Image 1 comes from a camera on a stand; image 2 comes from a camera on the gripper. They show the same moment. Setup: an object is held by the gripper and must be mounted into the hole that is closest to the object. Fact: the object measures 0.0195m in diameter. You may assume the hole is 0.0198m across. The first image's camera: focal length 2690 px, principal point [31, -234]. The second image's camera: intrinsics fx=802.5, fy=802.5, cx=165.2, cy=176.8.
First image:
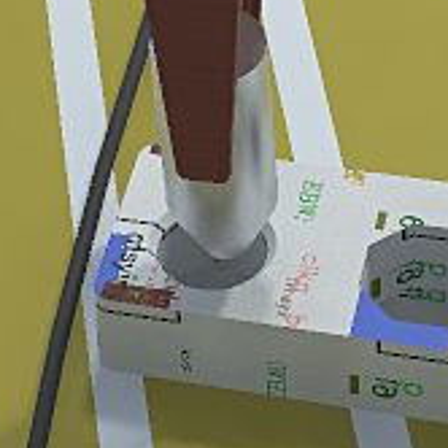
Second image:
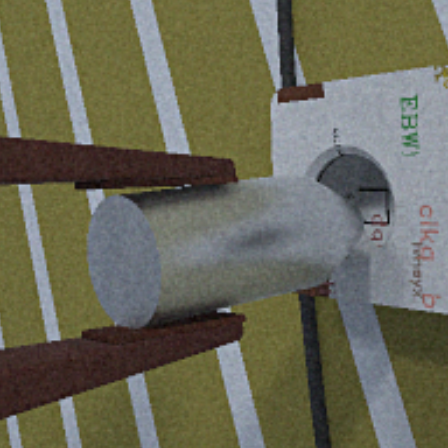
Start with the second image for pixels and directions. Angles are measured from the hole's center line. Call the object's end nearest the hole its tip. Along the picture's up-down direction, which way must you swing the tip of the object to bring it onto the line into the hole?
Downward
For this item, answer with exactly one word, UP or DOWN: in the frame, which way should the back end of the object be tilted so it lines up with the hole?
UP
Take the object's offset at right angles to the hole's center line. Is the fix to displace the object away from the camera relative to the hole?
Yes
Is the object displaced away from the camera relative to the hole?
No
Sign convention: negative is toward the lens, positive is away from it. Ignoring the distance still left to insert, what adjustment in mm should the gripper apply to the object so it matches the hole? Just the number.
3
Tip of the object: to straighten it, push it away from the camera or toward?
Away
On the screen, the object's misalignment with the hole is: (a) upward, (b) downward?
(b) downward
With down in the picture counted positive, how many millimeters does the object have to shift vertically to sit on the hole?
-3 mm
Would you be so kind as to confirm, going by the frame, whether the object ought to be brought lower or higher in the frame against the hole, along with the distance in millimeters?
Higher, 3 mm
